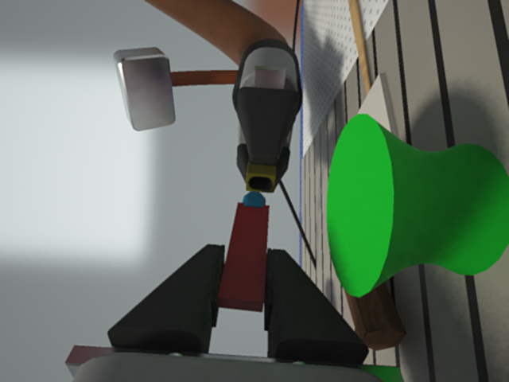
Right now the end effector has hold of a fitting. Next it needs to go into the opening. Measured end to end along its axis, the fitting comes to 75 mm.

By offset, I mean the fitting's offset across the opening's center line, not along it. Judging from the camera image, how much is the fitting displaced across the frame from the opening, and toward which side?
2.8 mm toward the left
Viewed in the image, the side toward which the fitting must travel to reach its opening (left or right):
Right
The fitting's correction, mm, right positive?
2.8 mm
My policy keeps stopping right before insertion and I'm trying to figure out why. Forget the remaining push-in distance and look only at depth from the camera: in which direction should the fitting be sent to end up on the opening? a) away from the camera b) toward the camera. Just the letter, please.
b
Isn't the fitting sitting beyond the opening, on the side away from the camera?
Yes
